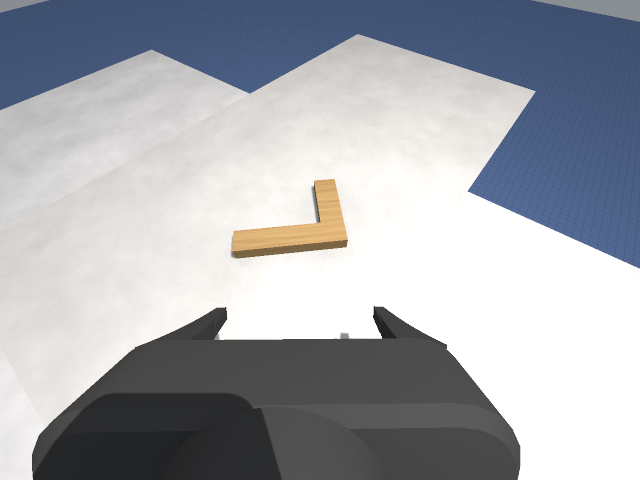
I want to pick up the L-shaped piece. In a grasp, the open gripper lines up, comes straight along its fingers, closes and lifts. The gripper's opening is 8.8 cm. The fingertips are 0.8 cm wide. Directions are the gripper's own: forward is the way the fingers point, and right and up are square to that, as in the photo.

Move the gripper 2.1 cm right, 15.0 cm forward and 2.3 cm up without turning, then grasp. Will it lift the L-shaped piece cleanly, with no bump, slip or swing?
No

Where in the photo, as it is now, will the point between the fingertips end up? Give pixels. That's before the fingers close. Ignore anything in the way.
(326, 231)

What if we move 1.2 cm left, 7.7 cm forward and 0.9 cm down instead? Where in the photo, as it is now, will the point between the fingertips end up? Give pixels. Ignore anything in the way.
(292, 280)

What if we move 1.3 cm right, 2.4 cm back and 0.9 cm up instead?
(323, 318)

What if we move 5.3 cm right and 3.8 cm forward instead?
(374, 287)
